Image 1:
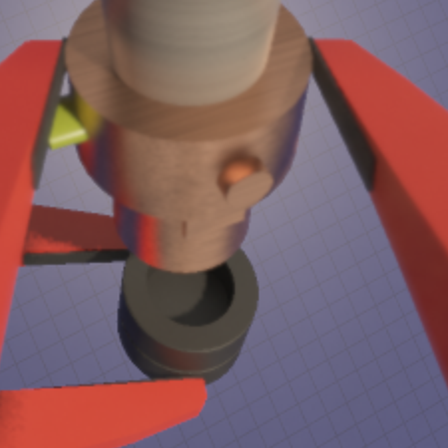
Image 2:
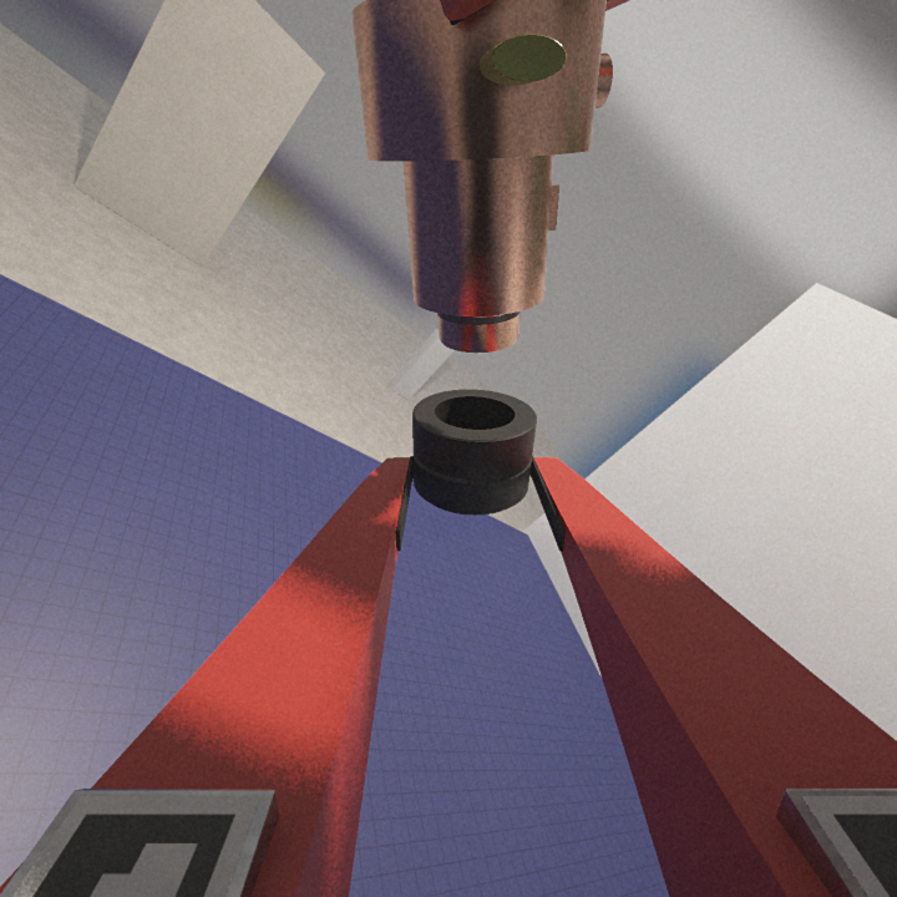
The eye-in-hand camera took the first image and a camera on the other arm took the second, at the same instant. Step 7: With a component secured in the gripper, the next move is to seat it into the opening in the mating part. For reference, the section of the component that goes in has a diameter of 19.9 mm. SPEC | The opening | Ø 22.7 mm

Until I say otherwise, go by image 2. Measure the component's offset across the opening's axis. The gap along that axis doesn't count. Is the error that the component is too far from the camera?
No

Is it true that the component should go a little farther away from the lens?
Yes

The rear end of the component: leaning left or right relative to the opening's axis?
left

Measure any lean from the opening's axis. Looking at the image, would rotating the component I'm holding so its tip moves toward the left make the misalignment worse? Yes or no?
No

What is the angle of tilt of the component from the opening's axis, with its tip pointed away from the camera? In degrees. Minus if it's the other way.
4.8

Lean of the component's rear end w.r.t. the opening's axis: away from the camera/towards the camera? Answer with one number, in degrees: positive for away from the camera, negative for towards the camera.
-4.8
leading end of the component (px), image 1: (180, 236)
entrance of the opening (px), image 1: (190, 282)
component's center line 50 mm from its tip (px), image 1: (185, 88)
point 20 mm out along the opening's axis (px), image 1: (201, 241)
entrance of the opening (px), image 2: (474, 411)
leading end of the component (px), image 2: (478, 338)
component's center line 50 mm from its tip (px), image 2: (477, 88)
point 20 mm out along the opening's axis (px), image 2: (478, 341)
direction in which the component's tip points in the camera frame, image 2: [0.04, 0.84, 0.55]
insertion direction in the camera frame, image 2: [-0.03, 0.88, 0.48]
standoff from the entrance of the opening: 22.4 mm
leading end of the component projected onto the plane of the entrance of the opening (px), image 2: (473, 419)
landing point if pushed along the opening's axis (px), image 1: (170, 282)

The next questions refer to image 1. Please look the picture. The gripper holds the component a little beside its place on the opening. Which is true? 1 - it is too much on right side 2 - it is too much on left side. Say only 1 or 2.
2

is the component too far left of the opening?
yes
